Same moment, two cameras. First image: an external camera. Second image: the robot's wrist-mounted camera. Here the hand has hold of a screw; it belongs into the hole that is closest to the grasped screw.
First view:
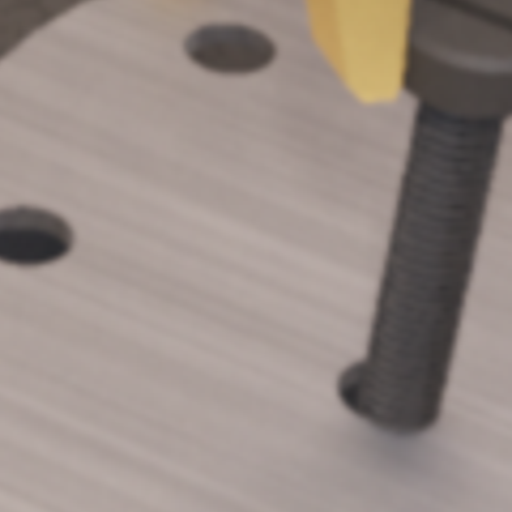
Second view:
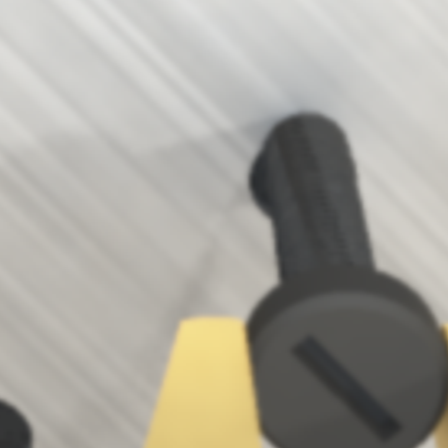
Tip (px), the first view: (398, 408)
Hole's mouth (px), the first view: (388, 390)
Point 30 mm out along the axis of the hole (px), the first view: (443, 33)
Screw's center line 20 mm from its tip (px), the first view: (447, 175)
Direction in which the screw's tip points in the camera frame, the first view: [-0.09, 0.76, 0.65]
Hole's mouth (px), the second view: (302, 179)
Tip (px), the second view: (306, 150)
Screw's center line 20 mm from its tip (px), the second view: (329, 284)
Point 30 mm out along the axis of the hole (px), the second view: (363, 400)
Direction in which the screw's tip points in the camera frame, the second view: [0.13, -0.35, 0.93]
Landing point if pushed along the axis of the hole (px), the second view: (305, 148)
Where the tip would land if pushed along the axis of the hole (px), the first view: (397, 411)
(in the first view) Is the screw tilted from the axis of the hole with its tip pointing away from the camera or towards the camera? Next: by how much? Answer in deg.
1° towards
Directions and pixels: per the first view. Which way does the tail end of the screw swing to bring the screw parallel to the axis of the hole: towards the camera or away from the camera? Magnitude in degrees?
1° towards
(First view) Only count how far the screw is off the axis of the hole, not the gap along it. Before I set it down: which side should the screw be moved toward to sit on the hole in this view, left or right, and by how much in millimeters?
Left, 0.9 millimeters
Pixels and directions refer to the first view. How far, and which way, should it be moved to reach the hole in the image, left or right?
0.9 mm left
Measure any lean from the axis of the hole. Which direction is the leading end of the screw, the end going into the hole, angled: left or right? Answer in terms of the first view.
left
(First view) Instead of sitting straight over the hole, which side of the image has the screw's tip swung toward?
Left
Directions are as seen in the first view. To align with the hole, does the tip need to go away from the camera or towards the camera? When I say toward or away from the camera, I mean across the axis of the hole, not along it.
Away
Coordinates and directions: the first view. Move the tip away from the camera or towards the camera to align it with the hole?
Away
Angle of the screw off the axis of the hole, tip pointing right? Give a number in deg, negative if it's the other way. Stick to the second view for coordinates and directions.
2
